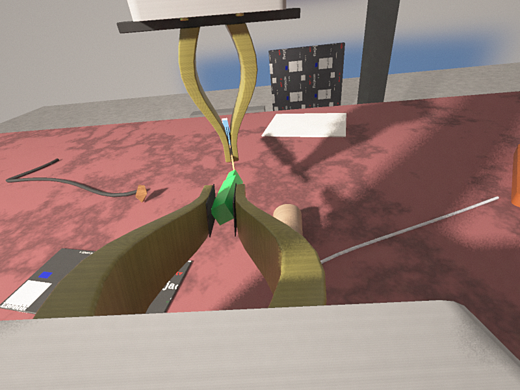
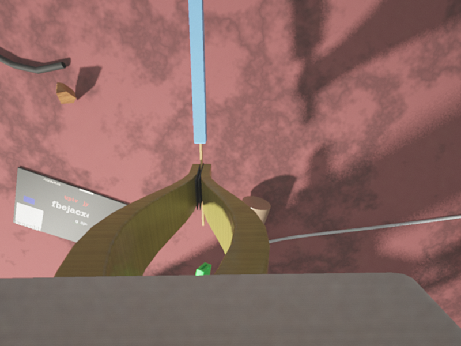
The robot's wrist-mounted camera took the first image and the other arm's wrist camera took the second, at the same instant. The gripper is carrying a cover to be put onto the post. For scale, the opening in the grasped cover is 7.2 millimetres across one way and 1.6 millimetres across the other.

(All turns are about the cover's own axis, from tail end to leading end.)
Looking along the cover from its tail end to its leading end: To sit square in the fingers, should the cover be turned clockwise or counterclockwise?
clockwise

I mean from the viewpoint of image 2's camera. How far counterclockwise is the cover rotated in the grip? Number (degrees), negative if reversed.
-28
